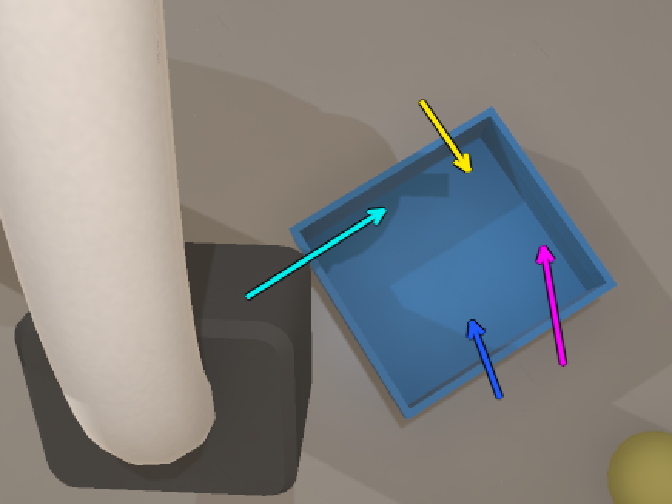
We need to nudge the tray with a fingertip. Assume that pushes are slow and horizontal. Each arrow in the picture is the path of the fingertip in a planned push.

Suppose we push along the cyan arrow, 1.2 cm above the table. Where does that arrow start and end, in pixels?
From [248, 296] to [383, 210]

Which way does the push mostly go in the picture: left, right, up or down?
right

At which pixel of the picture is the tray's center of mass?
[445, 264]

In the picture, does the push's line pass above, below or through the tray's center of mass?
Above it

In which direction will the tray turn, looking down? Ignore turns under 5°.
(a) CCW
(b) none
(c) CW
c
